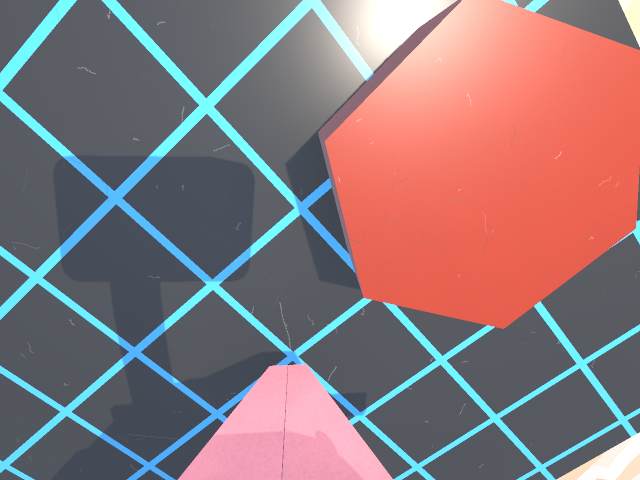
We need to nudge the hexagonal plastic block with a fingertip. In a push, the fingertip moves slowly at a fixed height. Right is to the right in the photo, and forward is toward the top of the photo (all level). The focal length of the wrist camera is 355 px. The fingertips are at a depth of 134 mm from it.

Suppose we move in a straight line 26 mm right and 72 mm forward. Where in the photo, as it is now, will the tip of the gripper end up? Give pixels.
[367, 193]

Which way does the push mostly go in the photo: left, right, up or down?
up

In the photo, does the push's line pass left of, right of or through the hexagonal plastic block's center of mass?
Left of it

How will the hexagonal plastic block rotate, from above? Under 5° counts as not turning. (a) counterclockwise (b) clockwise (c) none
b

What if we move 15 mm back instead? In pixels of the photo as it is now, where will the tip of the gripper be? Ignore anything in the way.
[290, 411]
